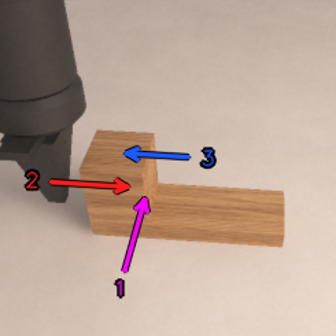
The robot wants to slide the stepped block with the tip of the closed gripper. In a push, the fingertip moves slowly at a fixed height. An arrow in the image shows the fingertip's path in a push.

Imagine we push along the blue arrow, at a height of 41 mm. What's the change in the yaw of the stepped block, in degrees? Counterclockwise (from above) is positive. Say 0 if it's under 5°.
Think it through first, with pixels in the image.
The push goes from (188, 157) to (126, 153).
In the image, it goes mostly left.
The center of mass is at (158, 195). Projected to the push's height, it's at (156, 173).
The push's line passes above the center of mass.
Pushing left, above the center of mass, turns it counterclockwise.
Answer: 17
